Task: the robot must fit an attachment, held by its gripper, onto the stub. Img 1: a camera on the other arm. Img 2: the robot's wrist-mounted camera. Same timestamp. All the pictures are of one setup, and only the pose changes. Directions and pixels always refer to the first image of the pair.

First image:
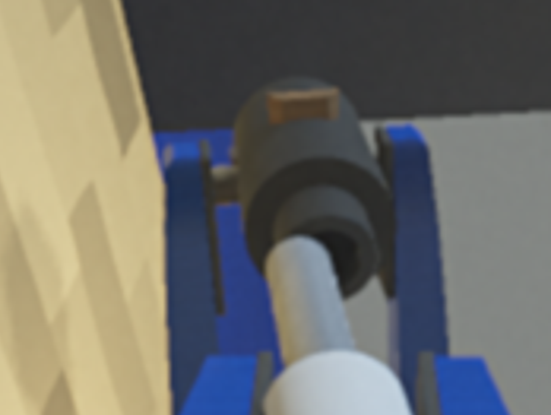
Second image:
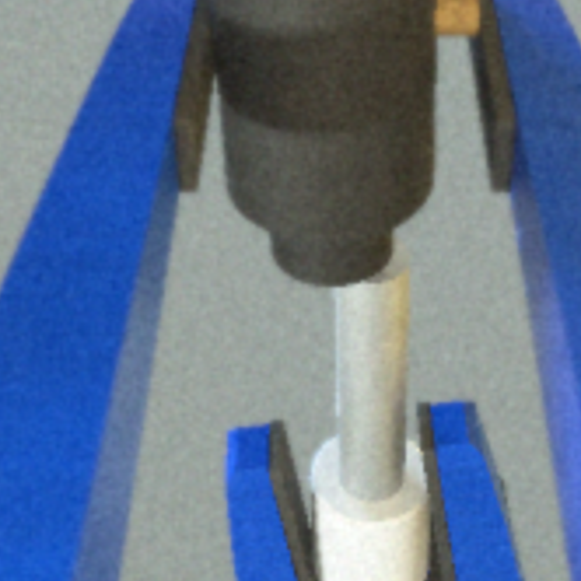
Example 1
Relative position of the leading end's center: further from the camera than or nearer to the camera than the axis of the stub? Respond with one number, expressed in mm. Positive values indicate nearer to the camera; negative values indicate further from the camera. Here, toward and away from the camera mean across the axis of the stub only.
-1.4

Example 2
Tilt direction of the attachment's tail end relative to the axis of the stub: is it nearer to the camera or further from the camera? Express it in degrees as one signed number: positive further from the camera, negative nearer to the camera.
0.2
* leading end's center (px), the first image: (328, 260)
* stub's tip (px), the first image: (297, 266)
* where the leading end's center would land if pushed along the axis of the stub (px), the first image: (330, 266)
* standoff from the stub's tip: 2.2 mm

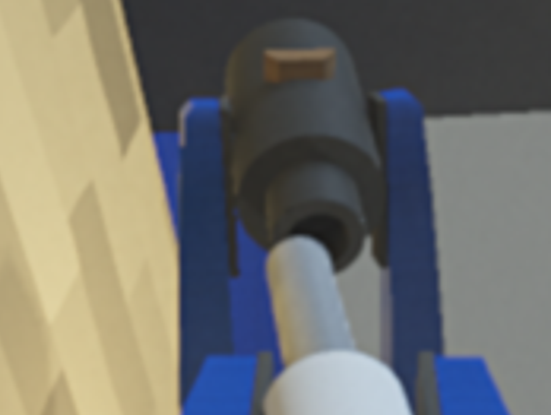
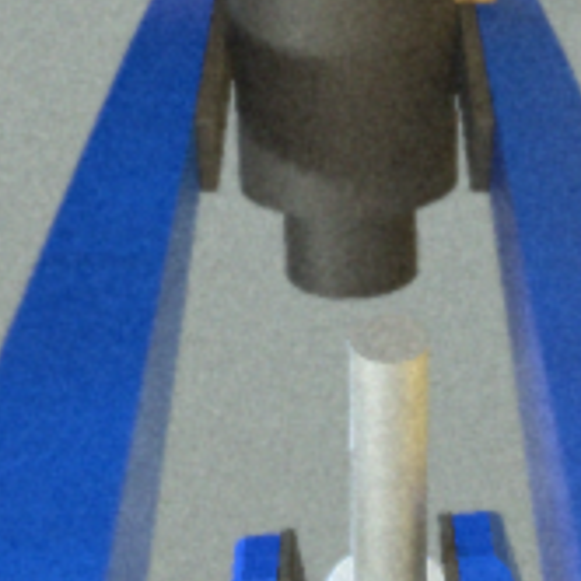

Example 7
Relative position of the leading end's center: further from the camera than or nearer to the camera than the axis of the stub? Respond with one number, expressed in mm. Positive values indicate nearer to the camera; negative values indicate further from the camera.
-1.1

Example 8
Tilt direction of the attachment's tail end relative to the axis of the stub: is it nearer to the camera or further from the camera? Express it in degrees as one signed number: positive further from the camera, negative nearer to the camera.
-10.1
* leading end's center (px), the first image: (318, 240)
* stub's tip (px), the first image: (297, 266)
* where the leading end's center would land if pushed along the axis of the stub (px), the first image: (326, 266)
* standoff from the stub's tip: 9.4 mm

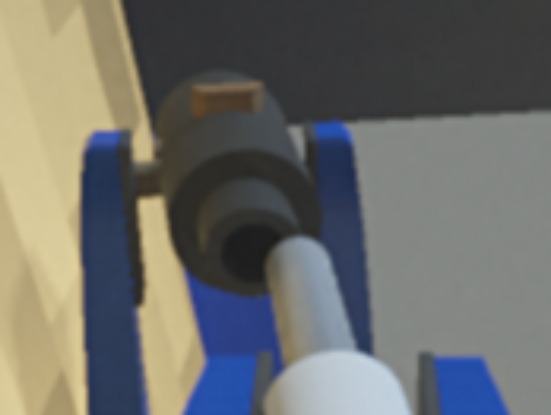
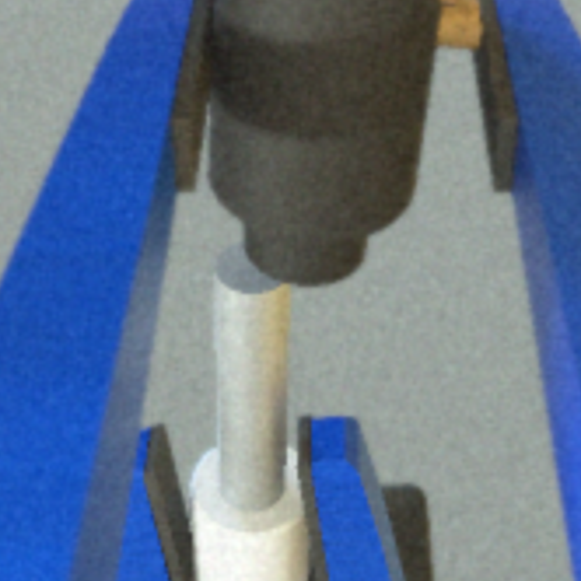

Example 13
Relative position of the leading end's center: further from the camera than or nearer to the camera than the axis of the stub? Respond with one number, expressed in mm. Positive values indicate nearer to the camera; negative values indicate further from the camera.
2.3
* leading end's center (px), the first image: (254, 253)
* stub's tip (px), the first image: (297, 266)
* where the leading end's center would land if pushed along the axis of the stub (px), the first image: (255, 261)
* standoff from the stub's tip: 2.7 mm

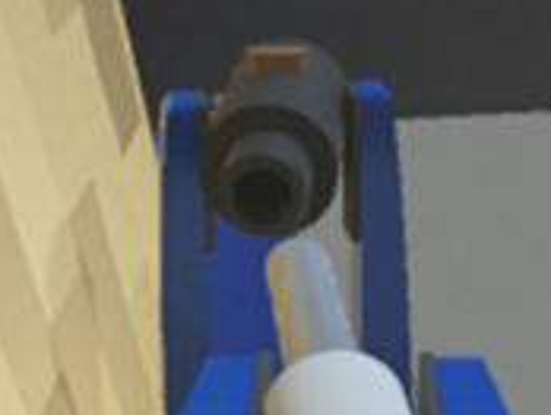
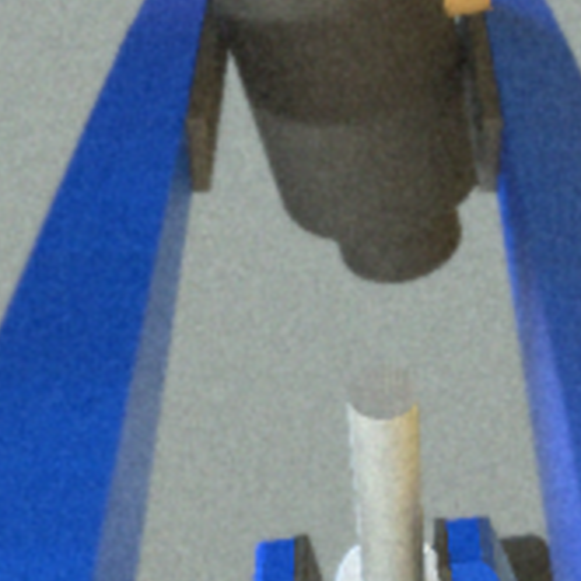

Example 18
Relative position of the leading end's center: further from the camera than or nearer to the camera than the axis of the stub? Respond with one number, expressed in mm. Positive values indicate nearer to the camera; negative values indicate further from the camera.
1.9

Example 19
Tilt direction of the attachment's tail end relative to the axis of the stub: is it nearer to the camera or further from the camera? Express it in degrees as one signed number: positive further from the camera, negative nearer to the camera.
1.9
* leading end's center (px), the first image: (262, 197)
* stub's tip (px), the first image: (297, 266)
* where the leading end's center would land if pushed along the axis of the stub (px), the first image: (275, 260)
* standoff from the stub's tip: 25.0 mm
